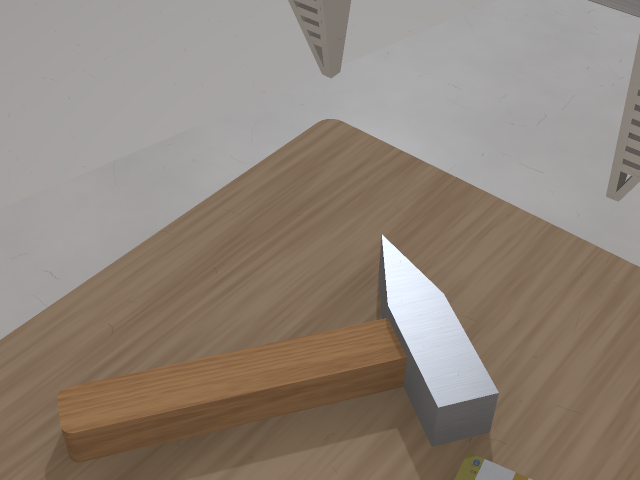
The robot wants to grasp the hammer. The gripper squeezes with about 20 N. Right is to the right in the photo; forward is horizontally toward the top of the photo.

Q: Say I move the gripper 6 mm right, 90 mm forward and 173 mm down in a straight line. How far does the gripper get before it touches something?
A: All the way
